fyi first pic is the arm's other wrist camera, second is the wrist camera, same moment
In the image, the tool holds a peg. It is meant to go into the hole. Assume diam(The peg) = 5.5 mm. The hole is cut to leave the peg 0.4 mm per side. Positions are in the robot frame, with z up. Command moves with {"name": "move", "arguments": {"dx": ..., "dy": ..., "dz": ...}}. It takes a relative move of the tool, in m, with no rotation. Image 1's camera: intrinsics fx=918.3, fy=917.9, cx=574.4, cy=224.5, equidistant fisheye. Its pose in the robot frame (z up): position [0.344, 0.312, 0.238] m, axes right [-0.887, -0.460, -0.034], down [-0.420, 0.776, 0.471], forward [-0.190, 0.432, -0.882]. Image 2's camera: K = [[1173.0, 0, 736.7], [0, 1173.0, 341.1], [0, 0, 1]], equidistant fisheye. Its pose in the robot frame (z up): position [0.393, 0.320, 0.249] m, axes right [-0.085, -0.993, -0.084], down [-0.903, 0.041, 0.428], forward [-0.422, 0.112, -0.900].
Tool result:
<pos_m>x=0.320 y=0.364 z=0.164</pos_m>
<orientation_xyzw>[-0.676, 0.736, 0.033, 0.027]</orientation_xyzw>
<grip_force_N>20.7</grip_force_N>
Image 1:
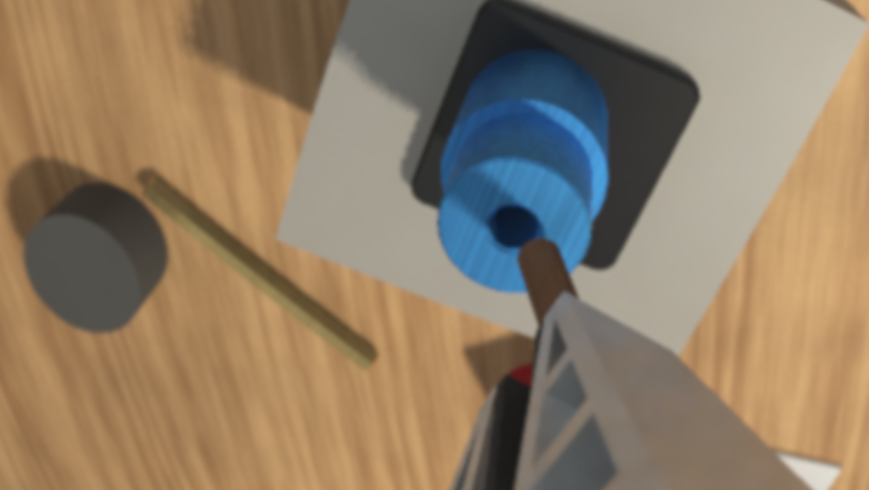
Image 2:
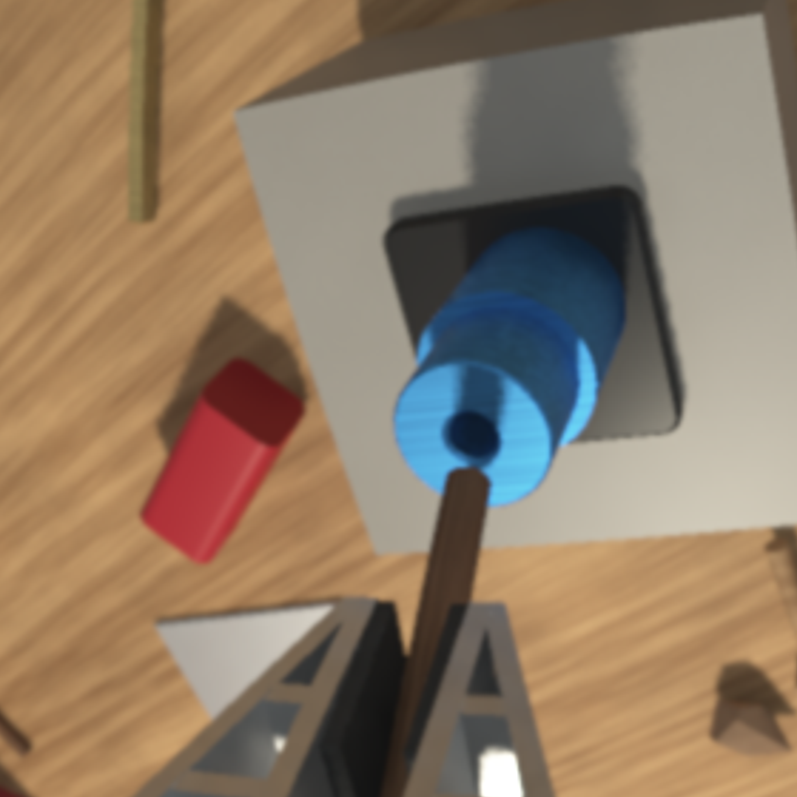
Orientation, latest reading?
[-0.676, 0.736, 0.033, 0.027]
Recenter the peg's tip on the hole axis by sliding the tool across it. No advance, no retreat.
{"name": "move", "arguments": {"dx": 0.004, "dy": 0.000, "dz": 0.000}}
